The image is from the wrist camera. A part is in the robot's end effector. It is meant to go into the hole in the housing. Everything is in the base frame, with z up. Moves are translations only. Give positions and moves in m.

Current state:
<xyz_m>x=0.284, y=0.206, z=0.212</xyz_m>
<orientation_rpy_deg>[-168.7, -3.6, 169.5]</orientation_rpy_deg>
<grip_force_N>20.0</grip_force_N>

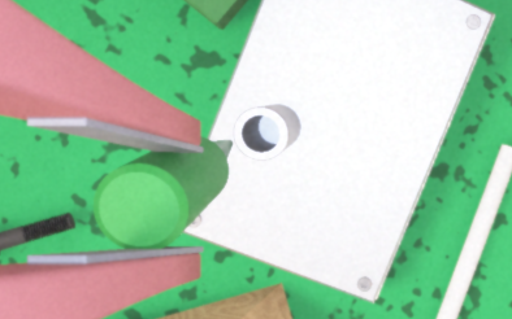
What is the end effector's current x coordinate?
0.284 m
